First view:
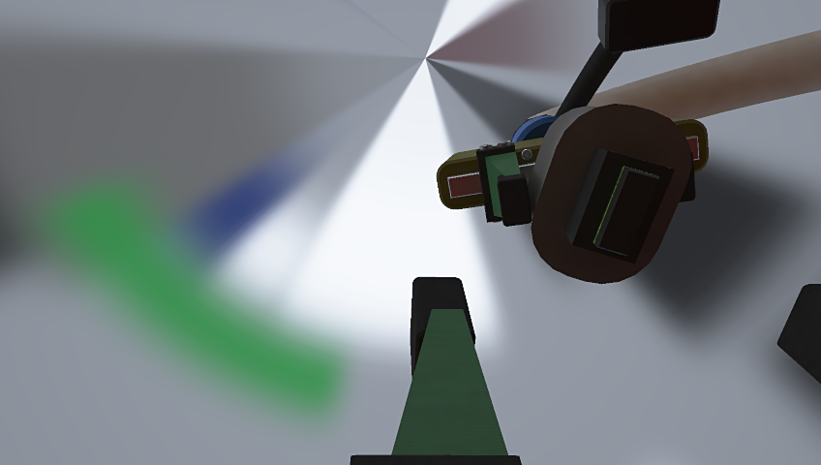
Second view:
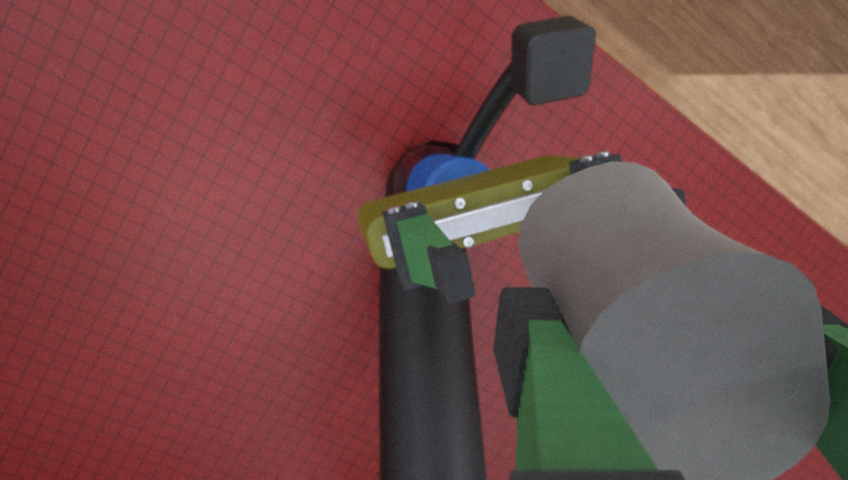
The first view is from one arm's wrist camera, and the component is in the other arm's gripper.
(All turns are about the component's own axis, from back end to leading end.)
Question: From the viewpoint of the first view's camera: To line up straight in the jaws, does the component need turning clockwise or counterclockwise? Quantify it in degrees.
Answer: Counterclockwise, 26 deg
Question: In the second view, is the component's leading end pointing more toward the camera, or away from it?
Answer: Away
